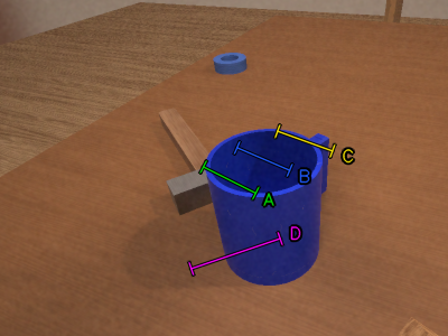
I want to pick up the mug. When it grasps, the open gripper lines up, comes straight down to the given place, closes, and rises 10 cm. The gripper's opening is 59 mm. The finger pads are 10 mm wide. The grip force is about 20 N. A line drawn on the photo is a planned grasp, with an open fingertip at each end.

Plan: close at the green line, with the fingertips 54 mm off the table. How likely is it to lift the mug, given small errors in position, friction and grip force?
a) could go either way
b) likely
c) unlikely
b
